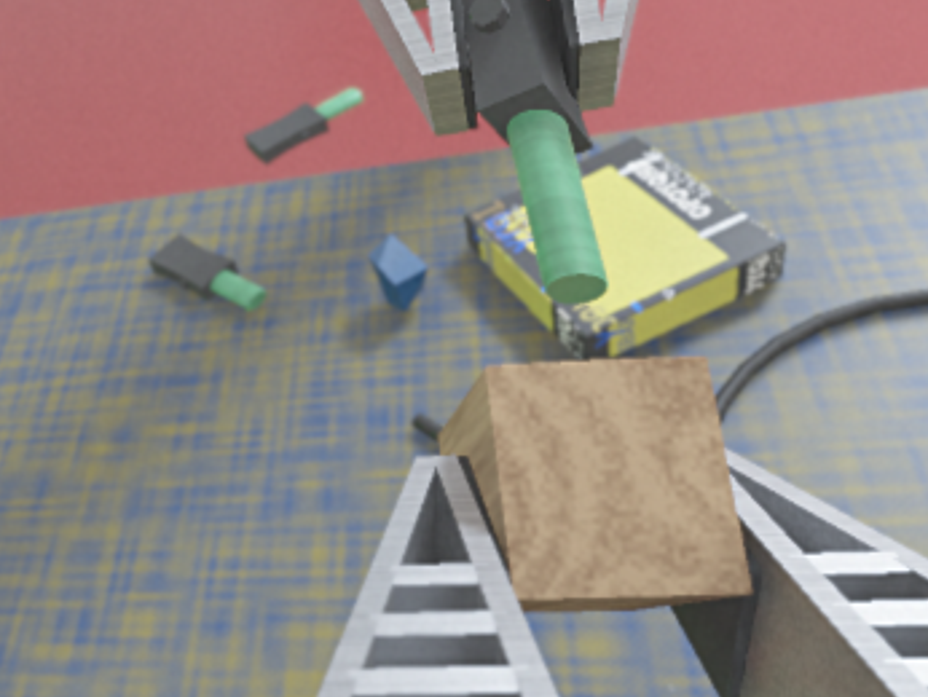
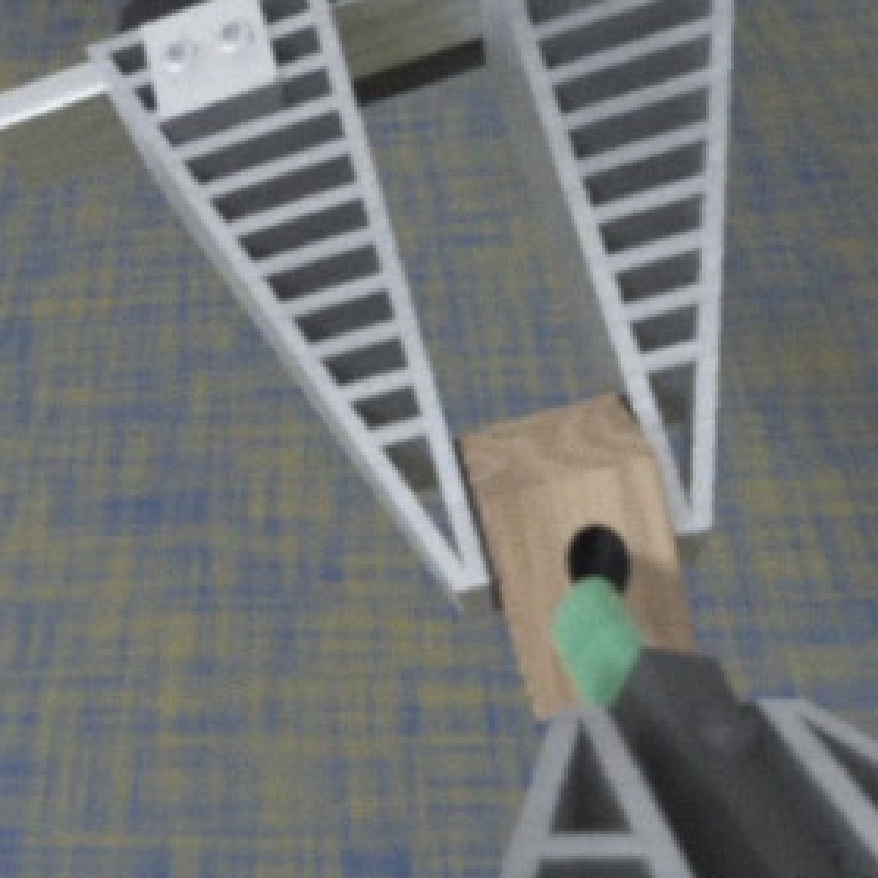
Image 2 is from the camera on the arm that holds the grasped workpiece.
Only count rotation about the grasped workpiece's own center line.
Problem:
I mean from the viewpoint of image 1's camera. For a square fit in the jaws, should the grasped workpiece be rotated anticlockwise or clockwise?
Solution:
clockwise
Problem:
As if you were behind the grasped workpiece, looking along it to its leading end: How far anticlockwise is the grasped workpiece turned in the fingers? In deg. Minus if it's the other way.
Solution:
-18
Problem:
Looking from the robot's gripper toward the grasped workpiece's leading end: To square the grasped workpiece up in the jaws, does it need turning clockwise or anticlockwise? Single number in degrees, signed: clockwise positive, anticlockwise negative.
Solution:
-18
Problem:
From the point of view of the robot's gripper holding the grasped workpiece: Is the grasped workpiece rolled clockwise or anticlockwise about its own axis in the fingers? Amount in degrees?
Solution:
18 deg clockwise
